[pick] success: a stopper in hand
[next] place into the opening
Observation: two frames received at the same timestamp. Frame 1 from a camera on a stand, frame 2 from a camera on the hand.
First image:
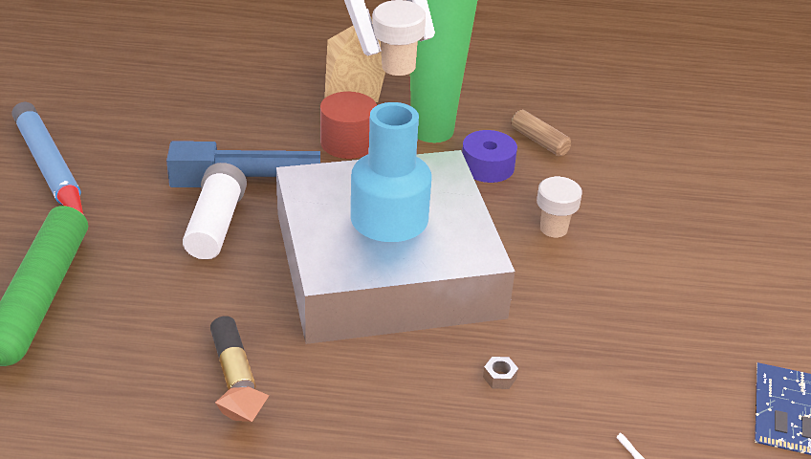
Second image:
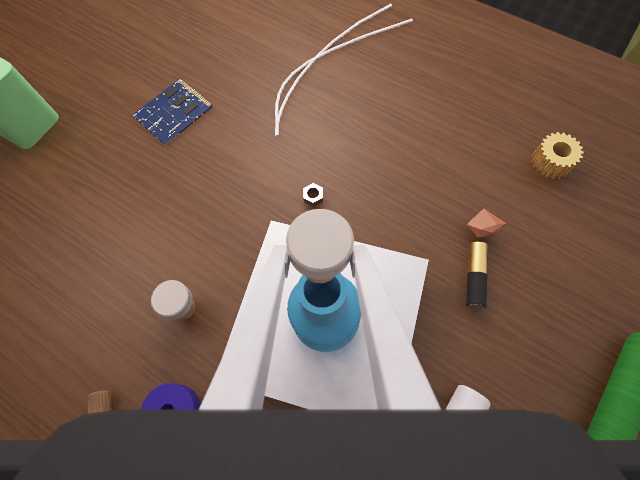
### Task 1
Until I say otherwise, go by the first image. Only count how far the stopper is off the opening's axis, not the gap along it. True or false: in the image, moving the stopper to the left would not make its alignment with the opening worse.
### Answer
True
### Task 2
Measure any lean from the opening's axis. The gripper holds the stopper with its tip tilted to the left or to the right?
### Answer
The tip is tilted to the right.
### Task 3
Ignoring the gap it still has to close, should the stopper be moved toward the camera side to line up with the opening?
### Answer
No
